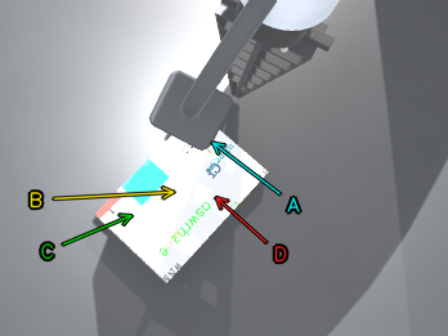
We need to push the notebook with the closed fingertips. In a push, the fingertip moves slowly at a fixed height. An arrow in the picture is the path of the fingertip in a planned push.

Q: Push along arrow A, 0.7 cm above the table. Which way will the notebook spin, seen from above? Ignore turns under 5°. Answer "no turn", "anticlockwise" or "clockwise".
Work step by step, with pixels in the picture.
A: The push goes from [279, 193] to [213, 143].
In the picture, it goes mostly left.
The center of mass is at [182, 194].
The push's line passes above the center of mass.
Pushing left, above the center of mass, turns it counterclockwise.
Answer: anticlockwise
